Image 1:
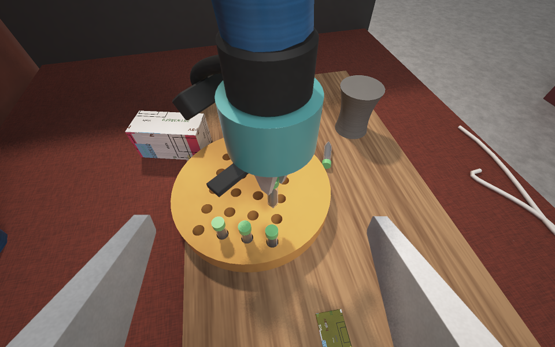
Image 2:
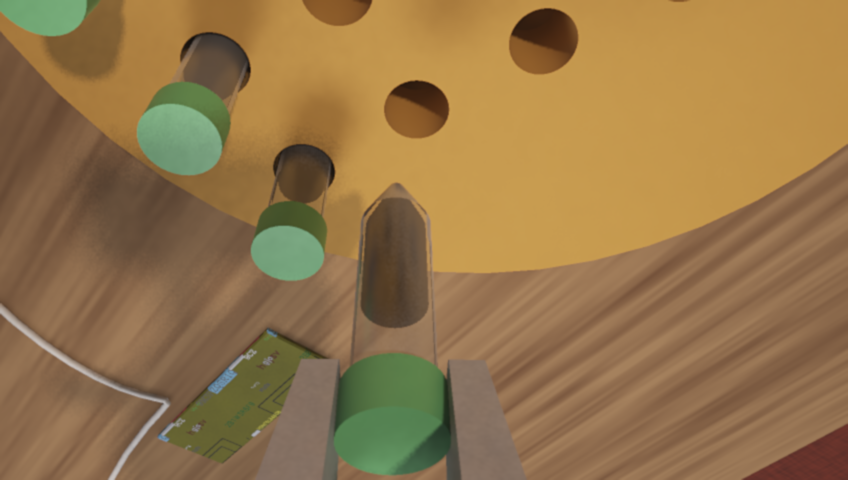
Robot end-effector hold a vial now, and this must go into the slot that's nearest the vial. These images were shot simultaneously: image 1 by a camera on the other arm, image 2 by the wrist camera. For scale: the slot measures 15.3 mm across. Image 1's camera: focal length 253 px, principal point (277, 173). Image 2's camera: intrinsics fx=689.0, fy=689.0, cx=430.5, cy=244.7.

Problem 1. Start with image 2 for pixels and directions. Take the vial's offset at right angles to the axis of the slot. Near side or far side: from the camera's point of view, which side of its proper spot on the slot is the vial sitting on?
Near side
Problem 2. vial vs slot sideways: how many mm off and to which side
4.5 mm, left
